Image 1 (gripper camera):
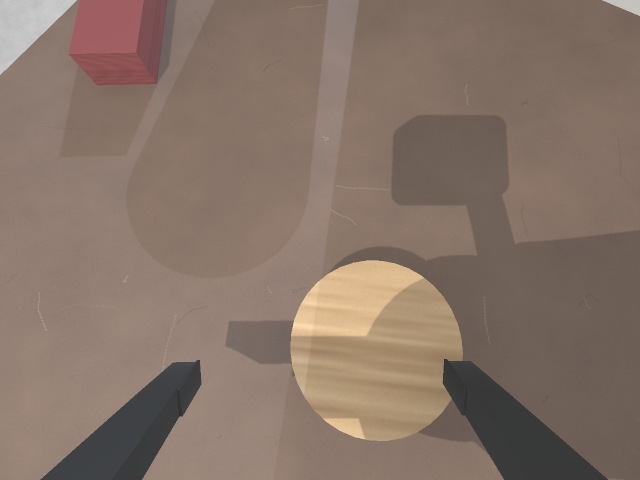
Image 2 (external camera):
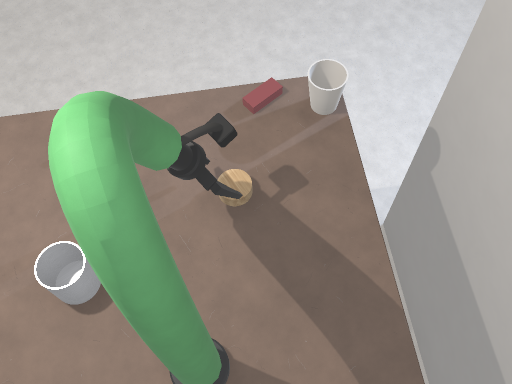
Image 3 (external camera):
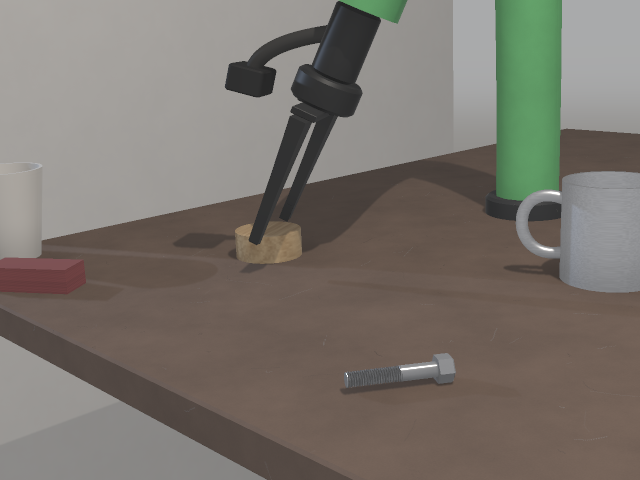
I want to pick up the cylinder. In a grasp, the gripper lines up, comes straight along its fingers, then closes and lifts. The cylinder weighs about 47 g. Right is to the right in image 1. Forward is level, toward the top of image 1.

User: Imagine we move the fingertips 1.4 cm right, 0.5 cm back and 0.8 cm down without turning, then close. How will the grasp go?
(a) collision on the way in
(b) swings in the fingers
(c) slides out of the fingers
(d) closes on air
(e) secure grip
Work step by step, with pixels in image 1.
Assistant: Open fingertips: (245, 383) and (474, 382)
Their height above the table: 2.1 cm
Way in: clear.
The fingers overlap it by 0.7 cm from their tips.
Width at the pads: 5.8 cm
Once gripped, the pads press on it about 20° from head-on.
Weight: about 47 g
Center of mass: (371, 343)
The pads can hold that.
Answer: e
